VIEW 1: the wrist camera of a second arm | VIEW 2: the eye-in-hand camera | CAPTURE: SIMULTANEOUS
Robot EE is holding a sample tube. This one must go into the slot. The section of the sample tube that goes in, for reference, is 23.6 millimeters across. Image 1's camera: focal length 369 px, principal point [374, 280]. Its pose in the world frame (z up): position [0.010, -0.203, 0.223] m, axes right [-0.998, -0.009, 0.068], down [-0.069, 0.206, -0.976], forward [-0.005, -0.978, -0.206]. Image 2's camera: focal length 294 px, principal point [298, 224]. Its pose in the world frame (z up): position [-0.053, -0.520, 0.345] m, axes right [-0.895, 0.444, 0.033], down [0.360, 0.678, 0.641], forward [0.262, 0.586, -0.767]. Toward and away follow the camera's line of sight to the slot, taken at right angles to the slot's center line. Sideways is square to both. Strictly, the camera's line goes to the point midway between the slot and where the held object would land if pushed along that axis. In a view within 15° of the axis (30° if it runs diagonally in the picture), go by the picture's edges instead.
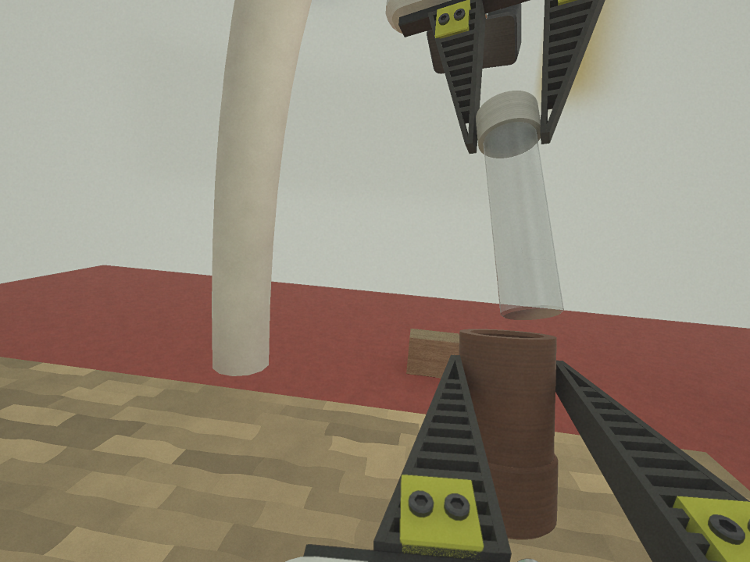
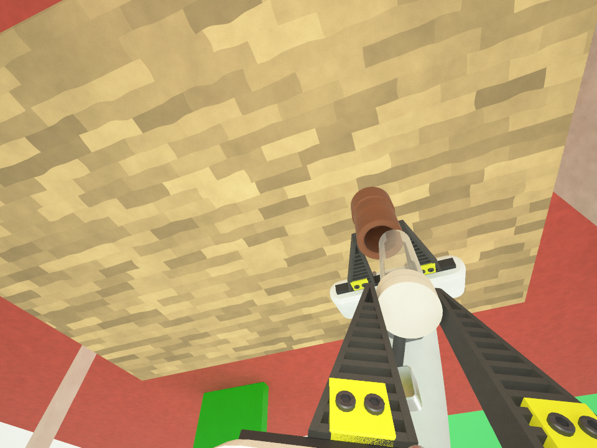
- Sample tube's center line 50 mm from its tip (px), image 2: [399, 269]
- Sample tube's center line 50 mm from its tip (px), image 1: [517, 203]
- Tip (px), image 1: [531, 314]
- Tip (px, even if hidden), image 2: [394, 243]
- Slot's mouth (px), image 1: [506, 333]
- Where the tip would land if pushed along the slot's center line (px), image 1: [531, 335]
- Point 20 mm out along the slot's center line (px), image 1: [507, 284]
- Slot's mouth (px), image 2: [380, 240]
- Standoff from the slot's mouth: 8 mm
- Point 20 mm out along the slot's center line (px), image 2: [384, 254]
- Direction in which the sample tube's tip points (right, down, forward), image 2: [0.24, -0.24, 0.94]

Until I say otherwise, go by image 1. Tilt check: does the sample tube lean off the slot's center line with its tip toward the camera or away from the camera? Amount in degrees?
Toward, 14 degrees
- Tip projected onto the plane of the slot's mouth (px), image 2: [392, 238]

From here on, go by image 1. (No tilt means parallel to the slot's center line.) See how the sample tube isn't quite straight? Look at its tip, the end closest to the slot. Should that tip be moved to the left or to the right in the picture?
Left

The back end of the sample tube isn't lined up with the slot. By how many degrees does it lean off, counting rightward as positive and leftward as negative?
-8°

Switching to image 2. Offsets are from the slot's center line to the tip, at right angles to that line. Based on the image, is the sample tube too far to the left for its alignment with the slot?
No
